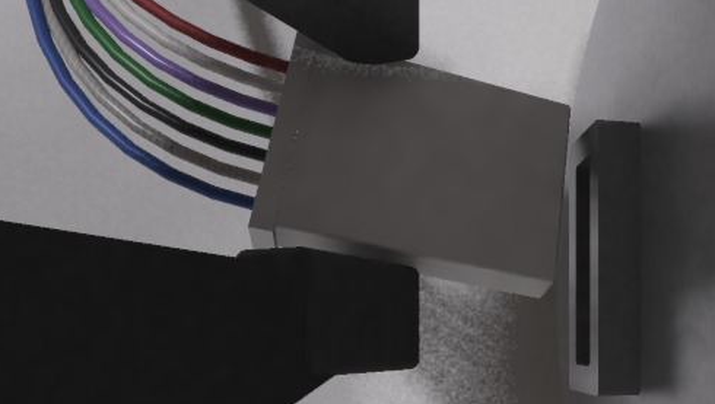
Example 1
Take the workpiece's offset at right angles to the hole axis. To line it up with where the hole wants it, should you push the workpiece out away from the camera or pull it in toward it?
Pull in
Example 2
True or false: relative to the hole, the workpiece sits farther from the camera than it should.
True
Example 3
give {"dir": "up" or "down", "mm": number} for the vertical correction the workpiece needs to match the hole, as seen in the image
{"dir": "down", "mm": 6}
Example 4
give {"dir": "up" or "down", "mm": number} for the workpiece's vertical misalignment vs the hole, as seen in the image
{"dir": "up", "mm": 6}
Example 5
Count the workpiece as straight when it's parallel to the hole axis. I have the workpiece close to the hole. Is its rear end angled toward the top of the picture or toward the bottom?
Top
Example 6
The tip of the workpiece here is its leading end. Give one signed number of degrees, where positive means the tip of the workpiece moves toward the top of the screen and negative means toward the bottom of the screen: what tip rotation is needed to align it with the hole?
10
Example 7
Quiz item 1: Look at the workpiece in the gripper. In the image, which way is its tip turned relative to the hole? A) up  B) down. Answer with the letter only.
B
